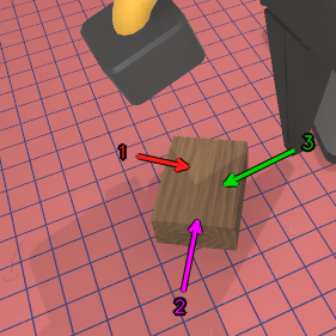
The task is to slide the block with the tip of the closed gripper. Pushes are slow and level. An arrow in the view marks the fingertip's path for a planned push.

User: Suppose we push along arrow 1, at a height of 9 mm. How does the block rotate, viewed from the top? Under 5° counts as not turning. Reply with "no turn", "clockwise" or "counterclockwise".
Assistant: clockwise
